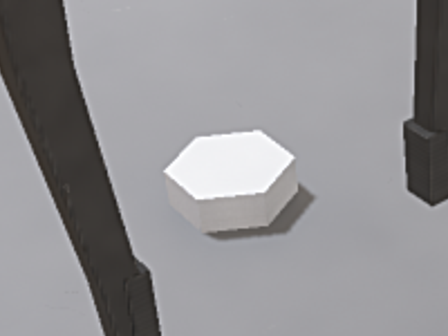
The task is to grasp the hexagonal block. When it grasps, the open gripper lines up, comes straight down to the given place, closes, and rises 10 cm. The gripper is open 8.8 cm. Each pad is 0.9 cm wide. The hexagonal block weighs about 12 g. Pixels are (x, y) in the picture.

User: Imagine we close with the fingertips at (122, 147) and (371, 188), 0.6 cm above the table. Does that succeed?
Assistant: Yes
